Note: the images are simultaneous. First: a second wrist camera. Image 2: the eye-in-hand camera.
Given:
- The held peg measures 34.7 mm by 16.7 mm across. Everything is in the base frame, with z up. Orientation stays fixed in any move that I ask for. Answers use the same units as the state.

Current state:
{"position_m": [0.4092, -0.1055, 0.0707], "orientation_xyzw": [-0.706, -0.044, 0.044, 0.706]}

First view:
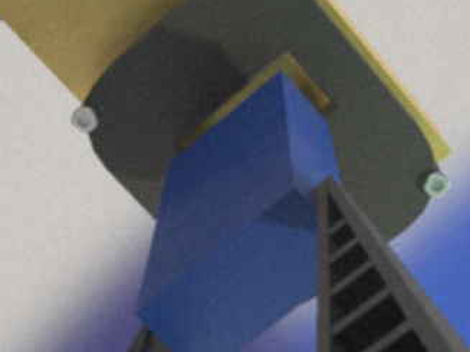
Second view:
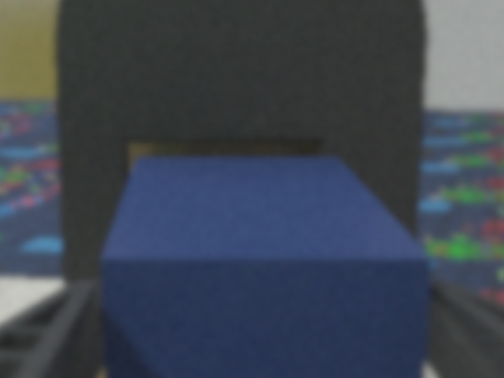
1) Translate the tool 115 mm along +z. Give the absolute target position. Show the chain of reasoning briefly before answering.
Now at [0.4092, -0.1055, 0.0707]
Move by [0.0000, 0.0000, 0.1150]
x: 0.4092 + 0.0000 = 0.4092
y: -0.1055 + 0.0000 = -0.1055
z: 0.0707 + 0.1150 = 0.1857
Answer: [0.4092, -0.1055, 0.1857]
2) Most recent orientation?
[-0.706, -0.044, 0.044, 0.706]
